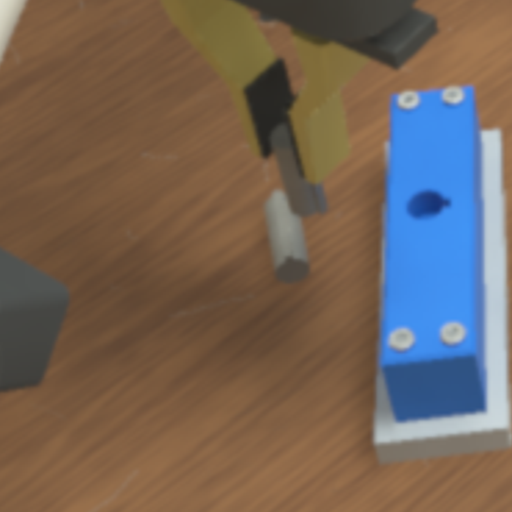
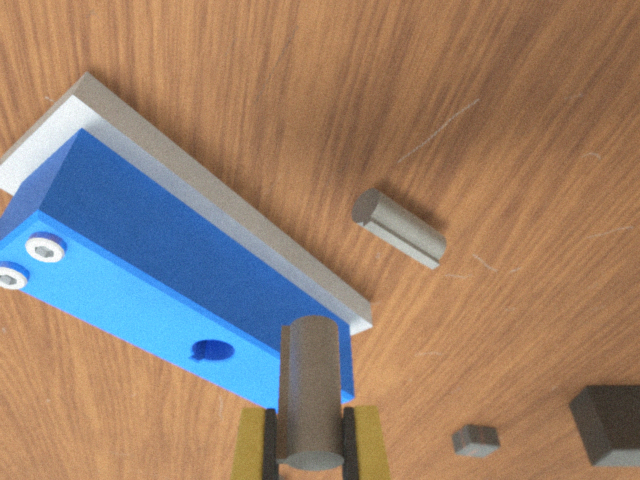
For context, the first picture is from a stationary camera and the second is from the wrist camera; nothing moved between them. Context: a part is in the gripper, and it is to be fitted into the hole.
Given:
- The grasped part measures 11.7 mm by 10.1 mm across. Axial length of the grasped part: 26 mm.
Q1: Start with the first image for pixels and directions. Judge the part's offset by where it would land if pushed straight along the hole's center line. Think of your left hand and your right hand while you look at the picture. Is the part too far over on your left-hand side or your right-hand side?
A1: It's too far over on the left-hand side.
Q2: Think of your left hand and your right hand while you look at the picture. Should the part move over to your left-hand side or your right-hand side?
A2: It should move over to the right-hand side.
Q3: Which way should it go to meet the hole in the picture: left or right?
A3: Right
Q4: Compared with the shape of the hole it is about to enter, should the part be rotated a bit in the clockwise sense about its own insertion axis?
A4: No
